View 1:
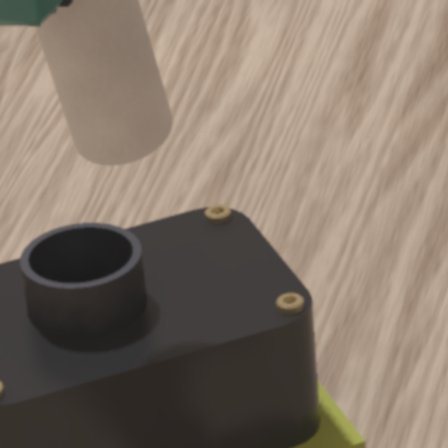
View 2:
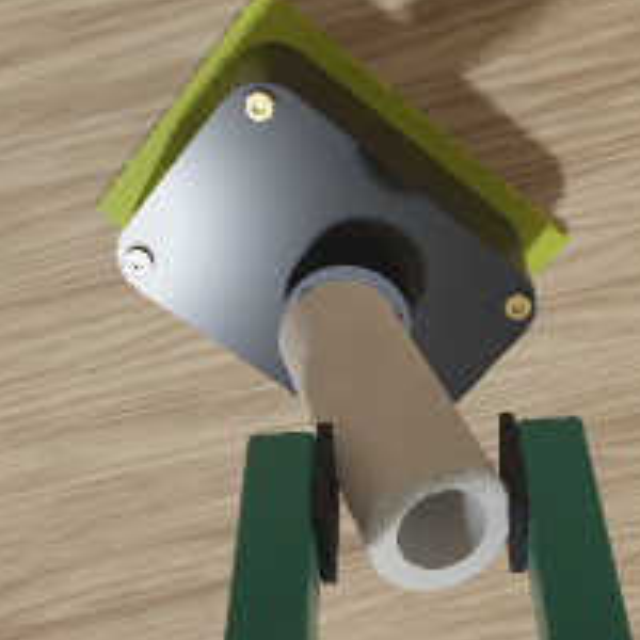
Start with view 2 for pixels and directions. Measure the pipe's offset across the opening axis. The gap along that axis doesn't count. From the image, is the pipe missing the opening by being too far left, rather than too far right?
Yes
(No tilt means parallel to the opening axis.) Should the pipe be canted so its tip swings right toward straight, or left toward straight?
Right
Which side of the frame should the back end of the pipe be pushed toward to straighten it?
Left
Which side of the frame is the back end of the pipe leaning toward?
Right
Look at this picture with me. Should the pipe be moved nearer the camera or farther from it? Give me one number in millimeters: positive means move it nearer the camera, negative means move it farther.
-13.3 mm
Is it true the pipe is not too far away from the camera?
Yes
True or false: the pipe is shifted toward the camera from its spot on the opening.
True
